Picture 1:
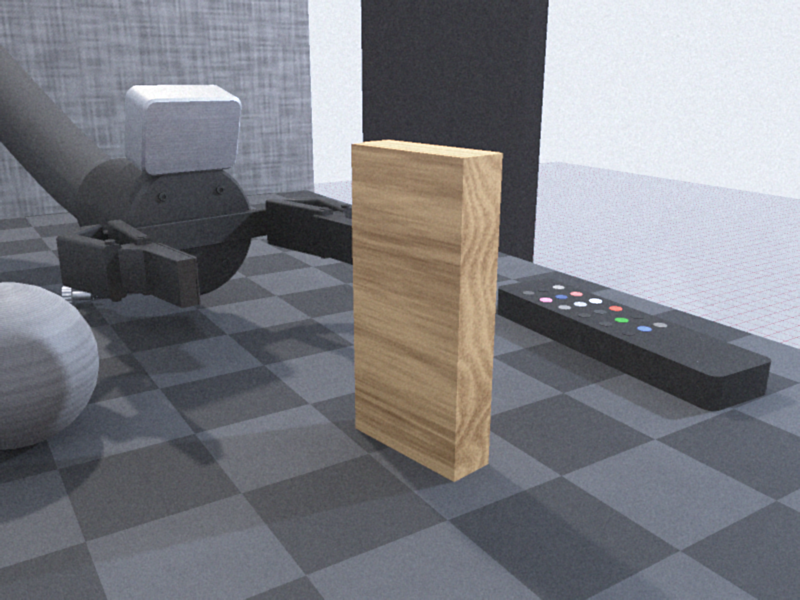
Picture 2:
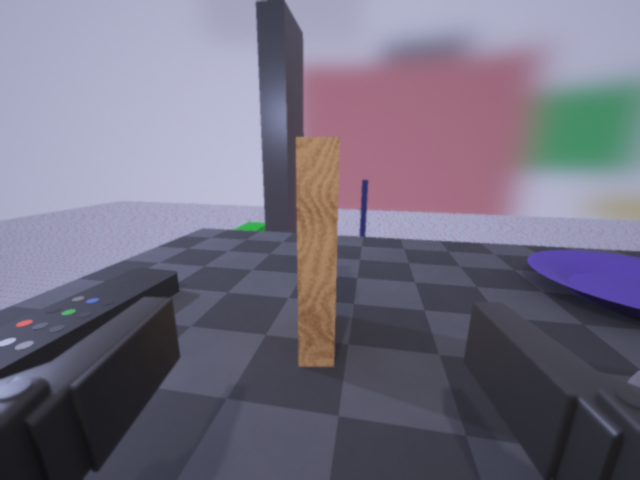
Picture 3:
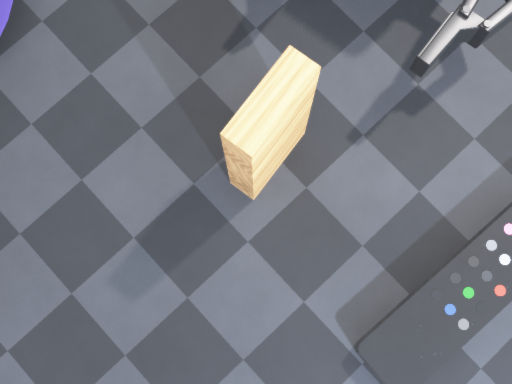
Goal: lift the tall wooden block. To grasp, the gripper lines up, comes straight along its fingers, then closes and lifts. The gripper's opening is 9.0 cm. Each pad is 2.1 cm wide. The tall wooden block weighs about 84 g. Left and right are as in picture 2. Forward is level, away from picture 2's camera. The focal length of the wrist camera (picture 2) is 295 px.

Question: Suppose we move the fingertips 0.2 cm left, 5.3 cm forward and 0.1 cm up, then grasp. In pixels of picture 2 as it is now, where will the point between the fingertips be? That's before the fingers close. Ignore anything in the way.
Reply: [317, 266]

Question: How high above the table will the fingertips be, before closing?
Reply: 6.1 cm

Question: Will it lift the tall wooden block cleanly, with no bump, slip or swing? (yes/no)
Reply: no
